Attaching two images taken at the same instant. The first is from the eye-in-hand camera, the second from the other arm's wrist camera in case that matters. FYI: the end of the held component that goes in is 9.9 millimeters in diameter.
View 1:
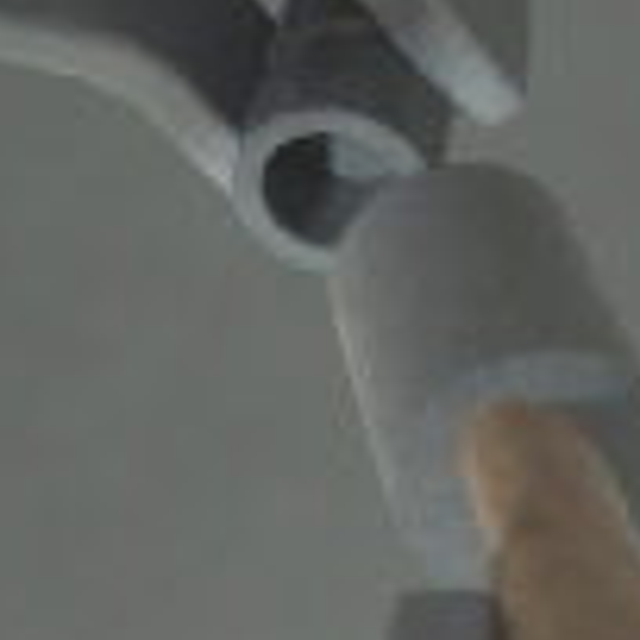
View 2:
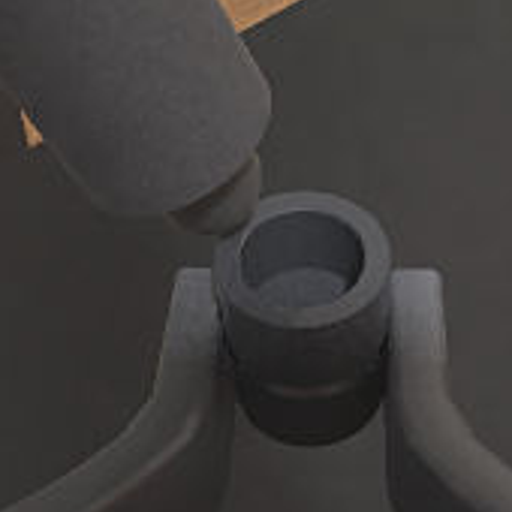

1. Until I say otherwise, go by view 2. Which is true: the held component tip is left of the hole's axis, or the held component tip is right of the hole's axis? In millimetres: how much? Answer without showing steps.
6.6 mm left

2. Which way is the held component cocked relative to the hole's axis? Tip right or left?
Right

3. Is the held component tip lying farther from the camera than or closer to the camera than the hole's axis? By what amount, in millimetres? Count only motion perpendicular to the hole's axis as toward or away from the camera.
4.8 mm farther

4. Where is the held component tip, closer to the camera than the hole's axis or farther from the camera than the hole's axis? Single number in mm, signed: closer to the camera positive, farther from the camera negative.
-4.8

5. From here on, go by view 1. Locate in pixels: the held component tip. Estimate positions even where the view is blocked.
(434, 219)

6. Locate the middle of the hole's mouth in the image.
(332, 194)

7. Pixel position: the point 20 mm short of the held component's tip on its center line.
(490, 359)

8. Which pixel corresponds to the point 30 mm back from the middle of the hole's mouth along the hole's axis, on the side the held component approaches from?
(263, 487)

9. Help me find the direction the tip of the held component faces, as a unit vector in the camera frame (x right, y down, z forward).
[-0.33, -0.40, 0.86]

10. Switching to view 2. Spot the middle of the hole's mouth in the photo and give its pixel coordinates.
(301, 255)

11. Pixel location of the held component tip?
(221, 201)

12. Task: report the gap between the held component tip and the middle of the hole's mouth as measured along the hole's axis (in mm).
3.1

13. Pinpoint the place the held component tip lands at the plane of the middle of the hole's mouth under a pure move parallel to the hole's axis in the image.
(225, 223)

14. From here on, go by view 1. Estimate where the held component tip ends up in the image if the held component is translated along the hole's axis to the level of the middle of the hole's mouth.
(439, 192)
